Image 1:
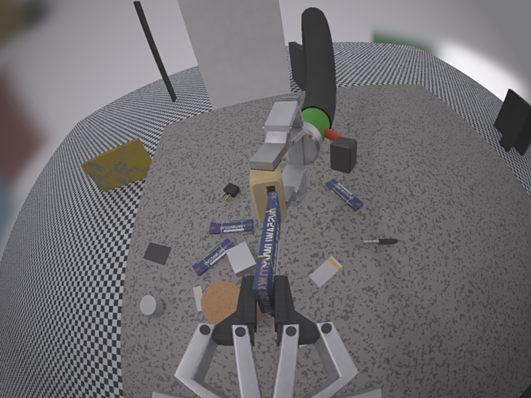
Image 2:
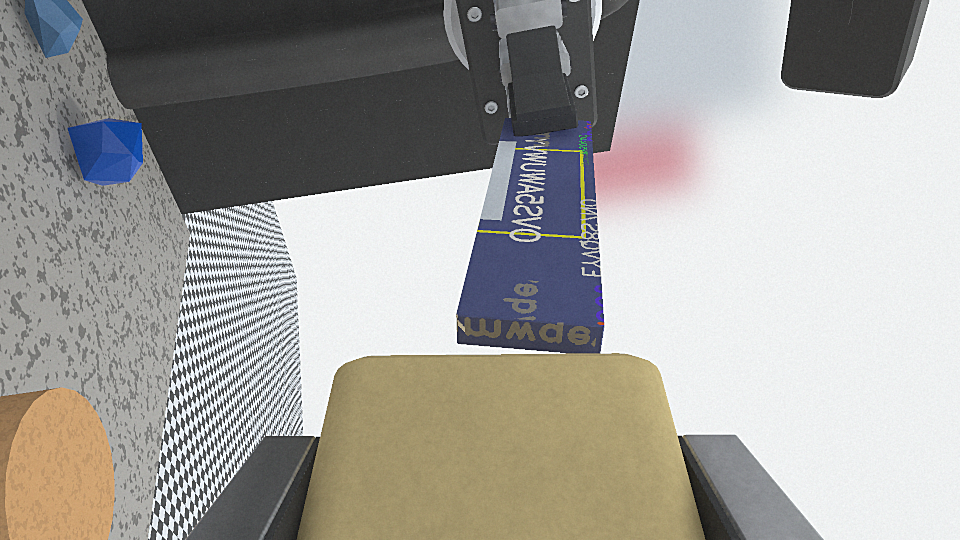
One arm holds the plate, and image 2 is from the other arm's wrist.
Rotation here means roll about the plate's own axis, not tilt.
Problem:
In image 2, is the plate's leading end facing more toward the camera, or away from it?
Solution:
toward
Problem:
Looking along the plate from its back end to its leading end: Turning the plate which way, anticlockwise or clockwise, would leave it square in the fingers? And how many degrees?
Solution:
9° clockwise
